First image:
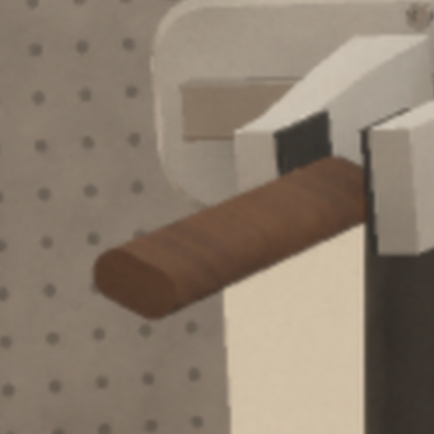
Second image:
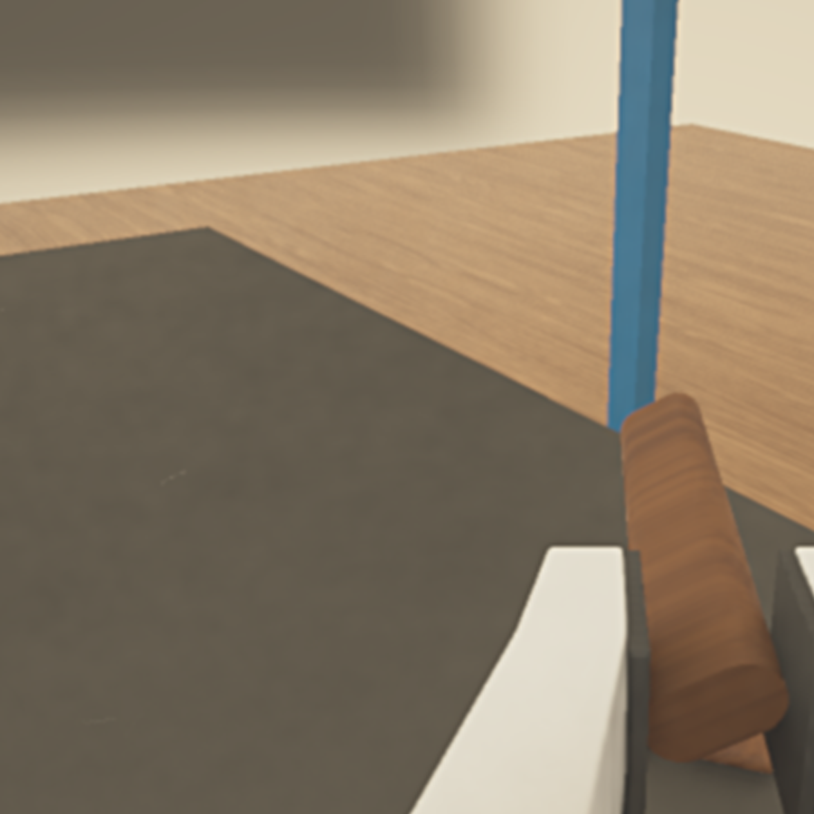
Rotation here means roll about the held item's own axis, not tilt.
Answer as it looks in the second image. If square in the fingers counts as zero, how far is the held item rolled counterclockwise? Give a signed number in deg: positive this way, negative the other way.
27.8
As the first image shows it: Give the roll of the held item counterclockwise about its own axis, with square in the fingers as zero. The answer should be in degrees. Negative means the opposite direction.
-27.8
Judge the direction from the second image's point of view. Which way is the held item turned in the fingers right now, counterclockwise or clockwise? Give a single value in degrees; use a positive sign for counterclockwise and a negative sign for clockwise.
27.8
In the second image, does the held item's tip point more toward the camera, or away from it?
away
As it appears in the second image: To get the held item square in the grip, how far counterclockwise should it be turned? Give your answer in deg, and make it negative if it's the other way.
-27.8
